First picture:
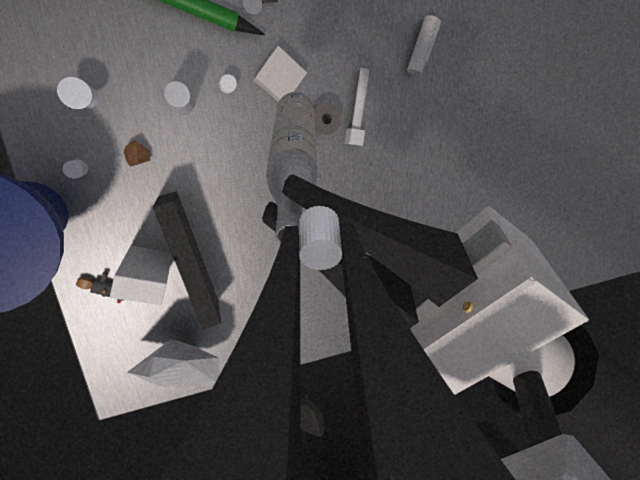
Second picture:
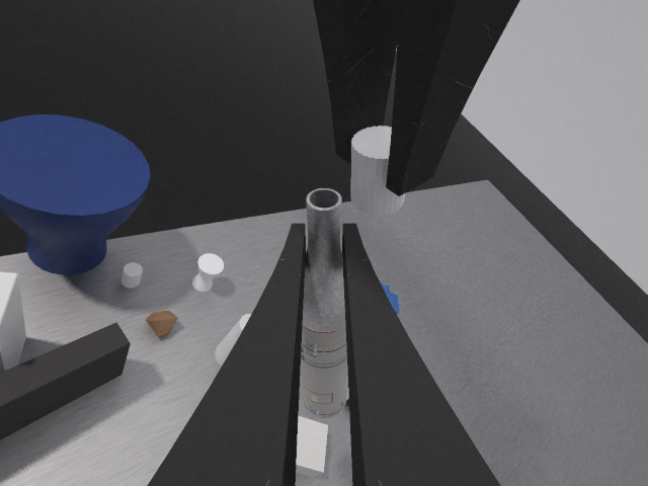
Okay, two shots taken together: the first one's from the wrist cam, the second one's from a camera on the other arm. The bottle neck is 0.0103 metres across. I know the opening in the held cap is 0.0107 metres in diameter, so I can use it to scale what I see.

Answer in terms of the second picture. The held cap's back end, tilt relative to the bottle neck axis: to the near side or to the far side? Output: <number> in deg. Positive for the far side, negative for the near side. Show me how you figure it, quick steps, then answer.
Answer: Leading end at [377, 198]
10 mm back along its center line: [379, 167]
If it were straight, that would be at [381, 166]
The difference has a component of 0.9 px to the near side
At about 2.22 px/mm, that's 0.9 / 2.22 = 0.4 mm
Its back end leans asin(0.4 / 10) = 2° that way, so its leading end points to the far side
So: -2
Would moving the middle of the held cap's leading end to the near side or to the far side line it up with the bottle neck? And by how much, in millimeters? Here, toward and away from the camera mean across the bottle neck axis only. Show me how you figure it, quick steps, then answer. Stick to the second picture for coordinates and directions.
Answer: The second picture: leading end at [377, 198], bottle neck at [323, 198]
The first picture: leading end at [319, 221], bottle neck at [288, 236]
Let g be the gap along the axis, d the offset away from the second picture's camera, and s the offset to the right in the second picture
s ≈ 14.9 mm
In the second picture it looks 0.2 mm out along the axis: 0.78 g + 0.62 d - 0.05 s = 0.2
In the first picture it looks -6.1 mm out along the axis: 0.63 g - 0.45 d - 0.63 s = -6.1
Solving: g = 3.3 mm, d = -2.7 mm
So: Far side, 2.7 mm
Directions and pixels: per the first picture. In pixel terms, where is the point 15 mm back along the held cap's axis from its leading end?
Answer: [320, 249]
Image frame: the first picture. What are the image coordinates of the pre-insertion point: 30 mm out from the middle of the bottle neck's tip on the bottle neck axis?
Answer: [285, 293]
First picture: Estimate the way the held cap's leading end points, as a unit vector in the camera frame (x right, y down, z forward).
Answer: [-0.03, -0.68, 0.74]
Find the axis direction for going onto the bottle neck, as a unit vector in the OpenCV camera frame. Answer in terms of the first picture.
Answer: [-0.03, -0.63, 0.77]
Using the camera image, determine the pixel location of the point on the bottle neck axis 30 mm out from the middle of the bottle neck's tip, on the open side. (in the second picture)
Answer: [323, 95]
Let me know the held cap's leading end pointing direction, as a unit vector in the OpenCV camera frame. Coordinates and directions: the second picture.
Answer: [0.05, 0.68, 0.73]
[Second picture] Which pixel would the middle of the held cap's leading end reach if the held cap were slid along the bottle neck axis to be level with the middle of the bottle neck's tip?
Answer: [376, 207]
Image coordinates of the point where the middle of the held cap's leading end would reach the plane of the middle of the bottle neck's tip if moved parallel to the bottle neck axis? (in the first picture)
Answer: [318, 216]
